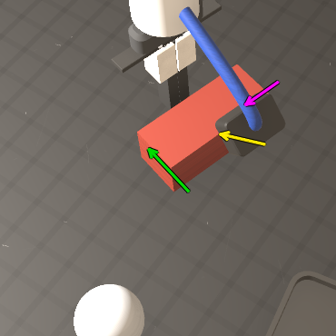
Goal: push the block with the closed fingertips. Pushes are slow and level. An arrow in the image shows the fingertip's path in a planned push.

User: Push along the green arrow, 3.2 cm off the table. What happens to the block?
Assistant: It slides, and turns clockwise by about 30° (seen from above).
